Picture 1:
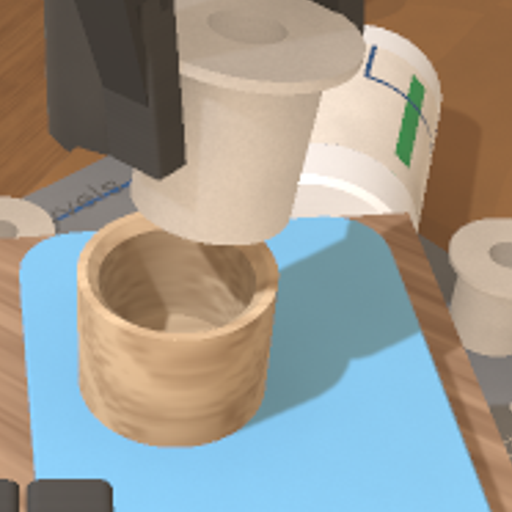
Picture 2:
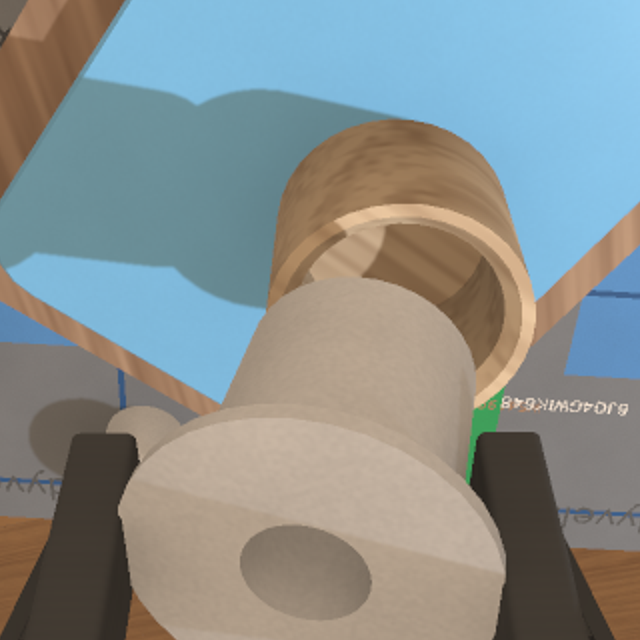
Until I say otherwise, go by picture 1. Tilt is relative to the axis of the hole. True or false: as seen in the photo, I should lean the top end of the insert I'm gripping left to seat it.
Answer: True
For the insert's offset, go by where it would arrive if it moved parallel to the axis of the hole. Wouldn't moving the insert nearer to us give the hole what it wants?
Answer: Yes
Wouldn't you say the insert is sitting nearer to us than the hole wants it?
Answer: No
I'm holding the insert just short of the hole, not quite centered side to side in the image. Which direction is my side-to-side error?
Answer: Rightward.
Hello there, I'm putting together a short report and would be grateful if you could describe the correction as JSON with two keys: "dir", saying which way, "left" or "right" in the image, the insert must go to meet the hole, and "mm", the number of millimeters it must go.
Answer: {"dir": "left", "mm": 4.9}
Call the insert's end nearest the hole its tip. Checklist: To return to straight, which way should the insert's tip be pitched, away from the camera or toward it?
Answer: The tip should be pitched 8° away from the camera.
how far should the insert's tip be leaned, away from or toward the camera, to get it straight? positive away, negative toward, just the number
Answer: +8°
